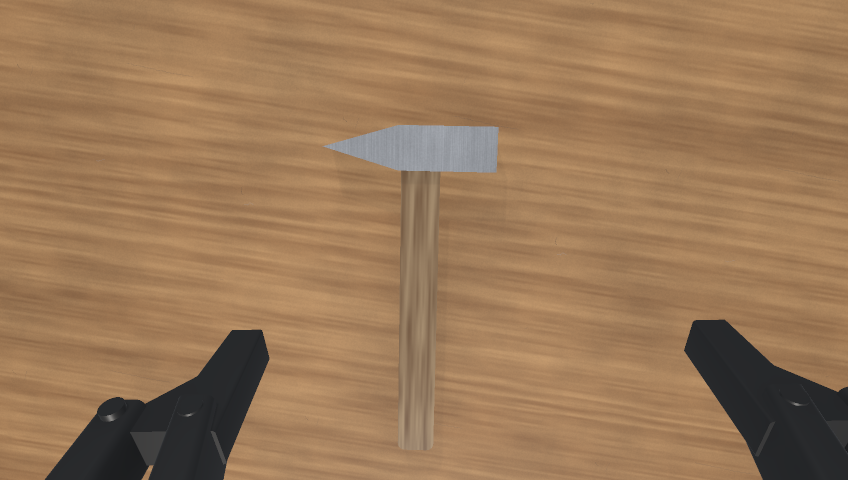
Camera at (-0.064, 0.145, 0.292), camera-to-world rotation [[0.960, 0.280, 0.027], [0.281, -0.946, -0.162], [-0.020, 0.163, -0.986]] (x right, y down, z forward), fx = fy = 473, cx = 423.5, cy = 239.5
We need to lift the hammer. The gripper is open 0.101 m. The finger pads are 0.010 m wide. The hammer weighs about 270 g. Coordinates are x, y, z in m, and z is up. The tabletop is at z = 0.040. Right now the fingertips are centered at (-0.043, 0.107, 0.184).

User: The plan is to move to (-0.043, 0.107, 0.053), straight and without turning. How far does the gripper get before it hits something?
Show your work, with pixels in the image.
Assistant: Path of the gripper's tip: (474, 340) to (452, 245)
Height above the table: 0.144 m to 0.013 m
Nothing is in the way.
Answer: All the way

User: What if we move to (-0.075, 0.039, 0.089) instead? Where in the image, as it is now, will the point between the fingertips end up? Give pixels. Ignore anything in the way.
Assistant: (346, 380)

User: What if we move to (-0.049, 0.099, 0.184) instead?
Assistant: (439, 364)

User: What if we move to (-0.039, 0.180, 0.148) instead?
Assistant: (549, 69)

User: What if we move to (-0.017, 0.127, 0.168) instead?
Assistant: (583, 277)

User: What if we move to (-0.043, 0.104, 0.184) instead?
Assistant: (470, 355)

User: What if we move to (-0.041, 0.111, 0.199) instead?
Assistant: (495, 356)

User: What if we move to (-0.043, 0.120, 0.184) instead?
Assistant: (491, 290)

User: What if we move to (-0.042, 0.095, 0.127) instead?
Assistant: (452, 312)
